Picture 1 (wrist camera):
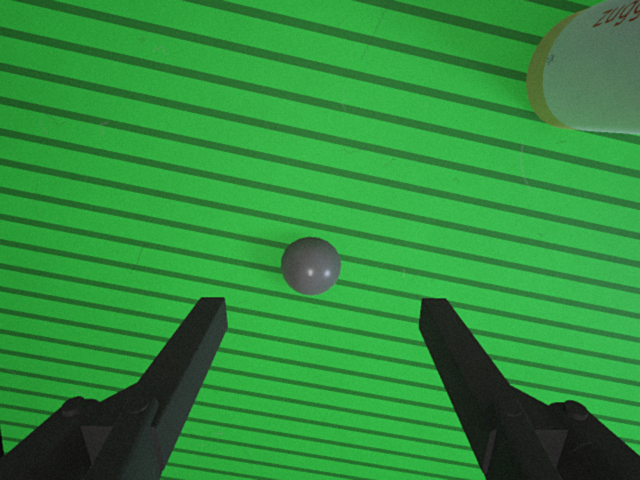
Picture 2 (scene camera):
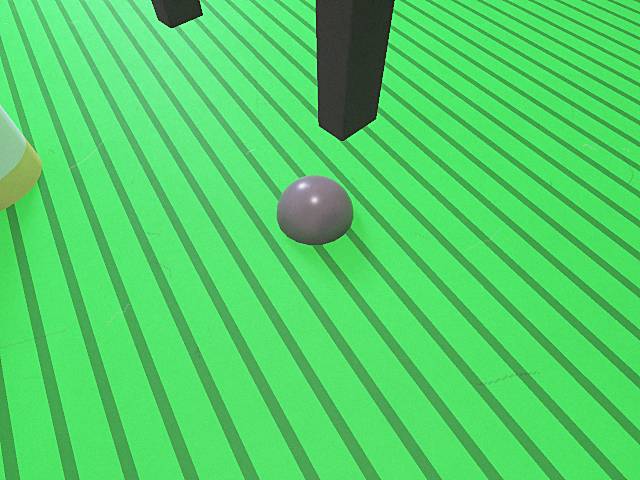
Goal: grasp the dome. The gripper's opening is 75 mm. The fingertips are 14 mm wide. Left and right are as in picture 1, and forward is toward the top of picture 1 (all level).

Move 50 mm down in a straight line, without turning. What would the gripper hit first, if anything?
Nothing
